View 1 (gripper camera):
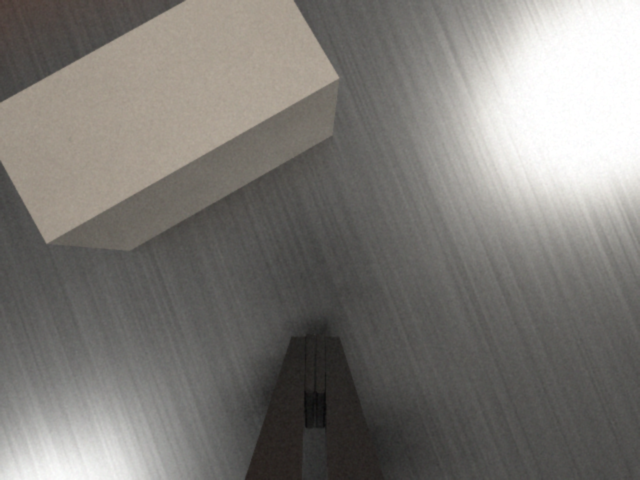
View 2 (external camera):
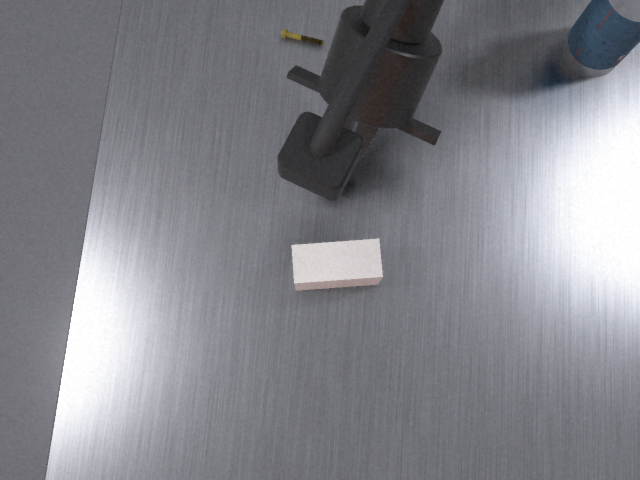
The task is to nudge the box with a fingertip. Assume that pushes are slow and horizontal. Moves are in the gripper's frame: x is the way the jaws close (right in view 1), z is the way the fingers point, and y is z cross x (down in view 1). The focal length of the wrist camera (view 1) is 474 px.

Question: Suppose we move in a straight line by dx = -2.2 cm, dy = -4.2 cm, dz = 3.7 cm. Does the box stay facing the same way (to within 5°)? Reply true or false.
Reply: false

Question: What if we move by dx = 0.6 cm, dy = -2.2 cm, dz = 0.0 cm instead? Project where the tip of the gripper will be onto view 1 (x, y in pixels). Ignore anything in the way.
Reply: [340, 290]

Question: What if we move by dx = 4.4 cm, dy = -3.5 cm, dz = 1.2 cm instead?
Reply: [505, 216]
